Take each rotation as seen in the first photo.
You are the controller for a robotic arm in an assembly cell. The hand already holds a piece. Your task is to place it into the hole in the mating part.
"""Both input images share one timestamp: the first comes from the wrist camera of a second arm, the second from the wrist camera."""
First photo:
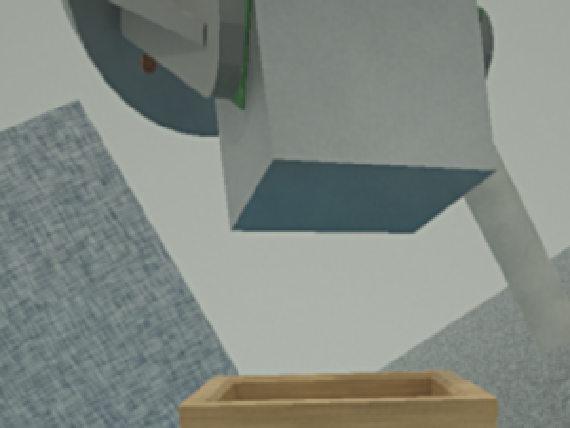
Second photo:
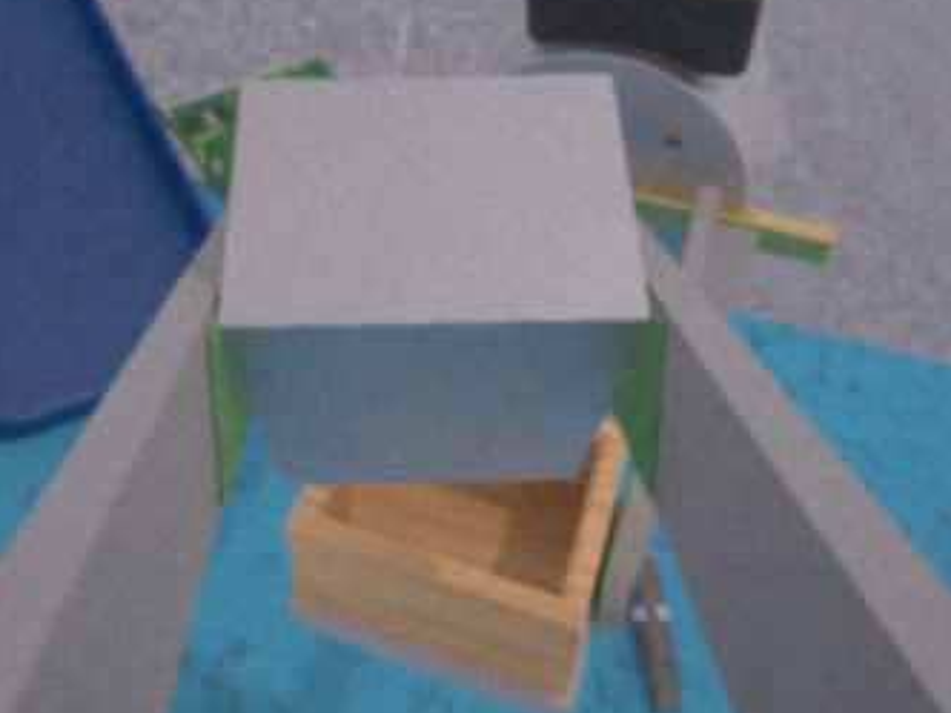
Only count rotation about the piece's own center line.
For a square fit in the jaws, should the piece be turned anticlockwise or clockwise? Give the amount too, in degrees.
0.0 degrees
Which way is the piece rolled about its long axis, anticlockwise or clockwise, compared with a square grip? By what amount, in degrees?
0.0 degrees
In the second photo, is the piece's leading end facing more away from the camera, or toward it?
Away
